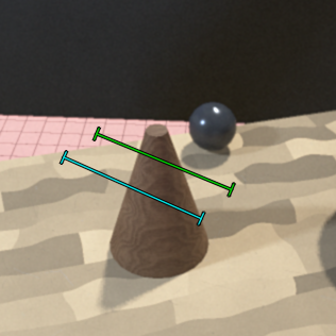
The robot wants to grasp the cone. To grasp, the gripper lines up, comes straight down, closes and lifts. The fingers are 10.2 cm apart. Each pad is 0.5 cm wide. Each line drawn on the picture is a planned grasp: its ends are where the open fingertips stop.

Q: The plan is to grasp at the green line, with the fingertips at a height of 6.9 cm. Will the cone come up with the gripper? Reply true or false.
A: true
